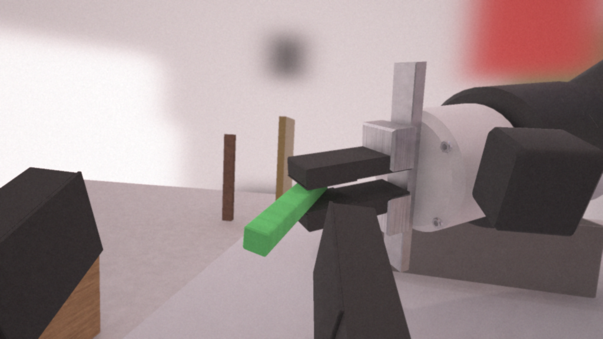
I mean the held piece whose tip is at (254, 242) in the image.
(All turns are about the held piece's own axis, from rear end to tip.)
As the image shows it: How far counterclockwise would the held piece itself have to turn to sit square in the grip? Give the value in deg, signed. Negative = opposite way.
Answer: 10
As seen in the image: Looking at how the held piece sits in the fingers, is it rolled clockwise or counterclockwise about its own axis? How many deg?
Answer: clockwise, 10°
